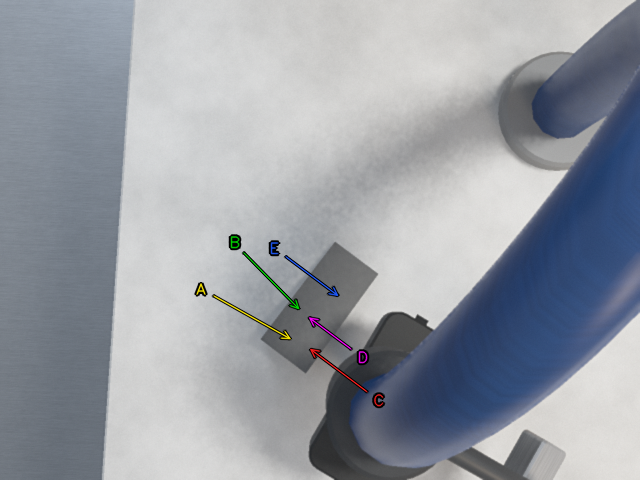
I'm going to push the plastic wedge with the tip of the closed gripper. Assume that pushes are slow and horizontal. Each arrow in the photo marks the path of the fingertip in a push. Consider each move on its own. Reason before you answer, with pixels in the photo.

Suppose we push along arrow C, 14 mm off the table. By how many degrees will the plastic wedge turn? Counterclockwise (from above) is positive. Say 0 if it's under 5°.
Center of mass: [310, 319]
Path: [366, 391] to [310, 349]
Looking along the push, its line passes 18 mm left of the center of mass.
Pushing on the left turns it clockwise.
Answer: -12

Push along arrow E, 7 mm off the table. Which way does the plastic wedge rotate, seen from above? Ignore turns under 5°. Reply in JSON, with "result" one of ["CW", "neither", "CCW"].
Center of mass: [310, 319]
Path: [285, 256] to [337, 295]
Looking along the push, its line passes 27 mm left of the center of mass.
Pushing on the left turns it clockwise.
Answer: {"result": "CW"}
